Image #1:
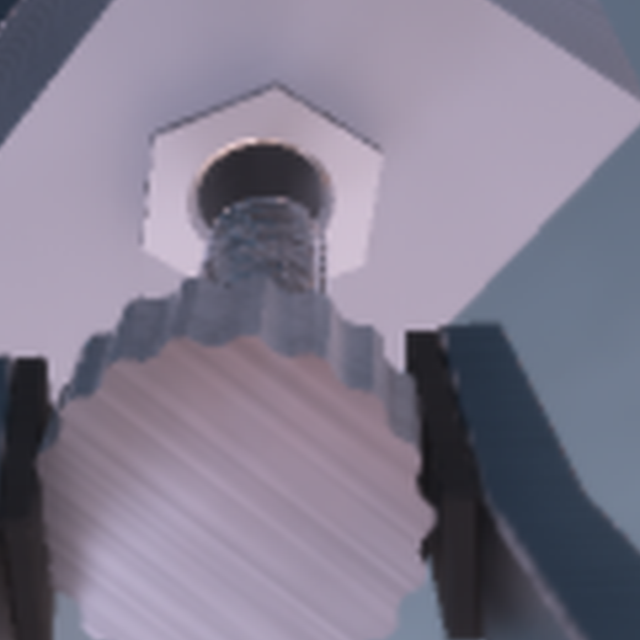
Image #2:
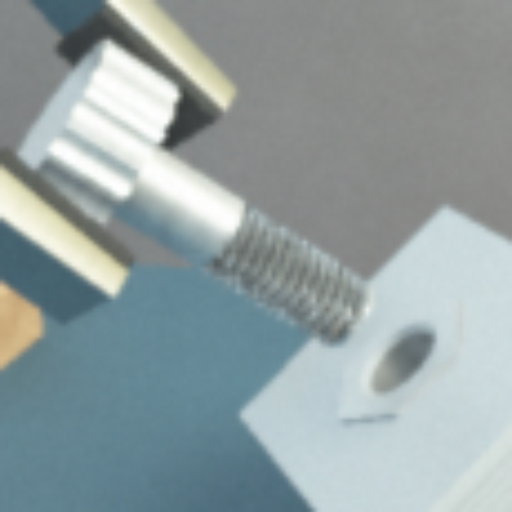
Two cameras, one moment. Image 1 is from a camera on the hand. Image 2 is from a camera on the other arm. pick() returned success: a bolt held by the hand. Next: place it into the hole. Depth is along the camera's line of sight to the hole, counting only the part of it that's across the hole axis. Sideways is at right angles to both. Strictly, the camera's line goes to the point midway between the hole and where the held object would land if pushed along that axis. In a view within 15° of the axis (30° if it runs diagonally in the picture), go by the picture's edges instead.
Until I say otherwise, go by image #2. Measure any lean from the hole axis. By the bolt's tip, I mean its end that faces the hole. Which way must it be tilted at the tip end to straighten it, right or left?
left
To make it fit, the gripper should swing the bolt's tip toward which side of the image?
Left
